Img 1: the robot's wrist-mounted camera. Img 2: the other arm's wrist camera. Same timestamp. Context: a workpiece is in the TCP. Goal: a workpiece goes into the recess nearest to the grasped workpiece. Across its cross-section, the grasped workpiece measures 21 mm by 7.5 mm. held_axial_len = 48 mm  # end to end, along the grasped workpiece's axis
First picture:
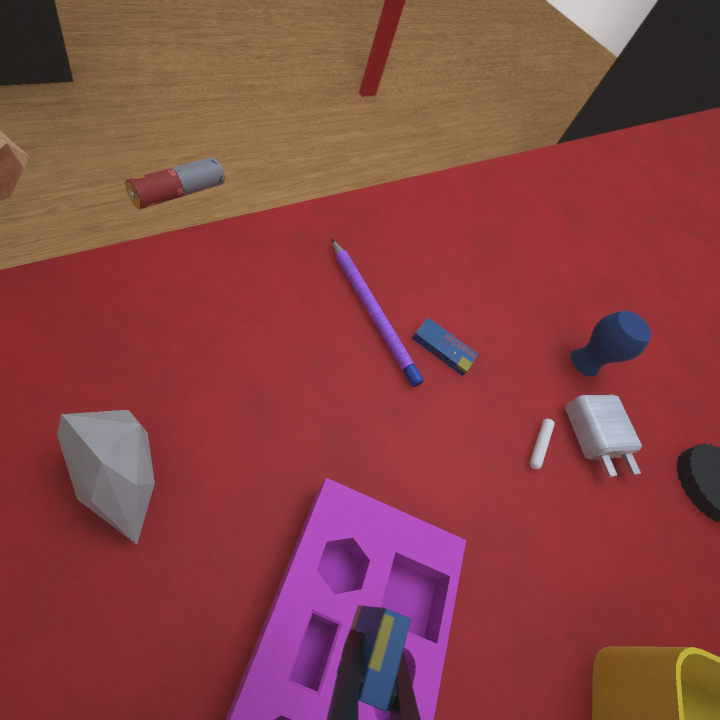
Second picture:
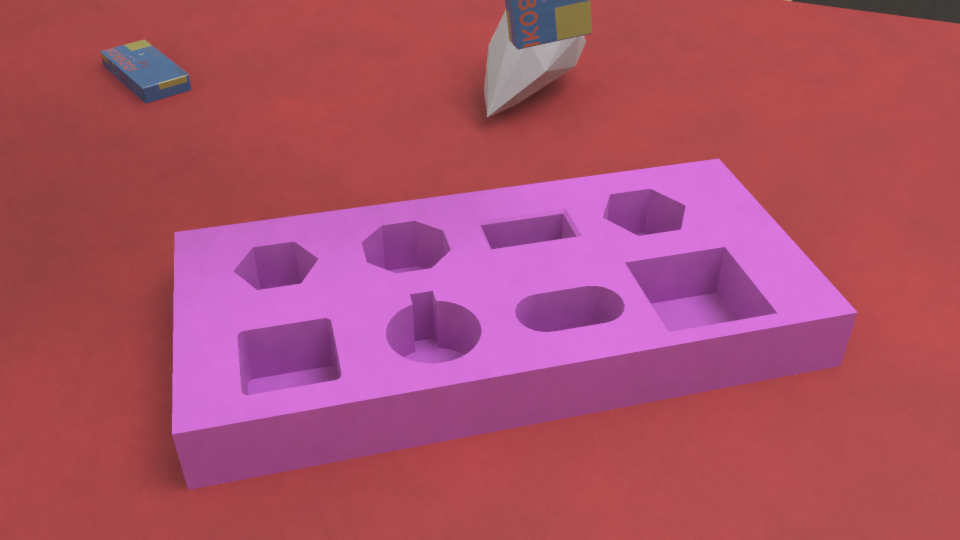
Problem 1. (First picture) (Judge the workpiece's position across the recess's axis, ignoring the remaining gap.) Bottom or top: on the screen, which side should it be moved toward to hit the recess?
bottom
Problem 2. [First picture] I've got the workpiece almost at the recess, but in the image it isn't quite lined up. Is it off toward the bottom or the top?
top
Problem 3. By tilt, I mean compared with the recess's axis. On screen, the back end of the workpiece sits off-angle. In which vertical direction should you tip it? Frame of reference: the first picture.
Up
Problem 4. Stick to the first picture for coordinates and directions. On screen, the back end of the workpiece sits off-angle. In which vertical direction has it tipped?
Down
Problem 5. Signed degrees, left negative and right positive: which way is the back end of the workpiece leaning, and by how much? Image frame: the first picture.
-7.2°
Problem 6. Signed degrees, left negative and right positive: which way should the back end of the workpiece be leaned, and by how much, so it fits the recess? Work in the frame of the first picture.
+7.2°
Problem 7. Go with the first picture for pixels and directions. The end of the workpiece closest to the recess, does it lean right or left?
It leans right.
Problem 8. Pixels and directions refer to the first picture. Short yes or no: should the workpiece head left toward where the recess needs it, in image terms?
Yes
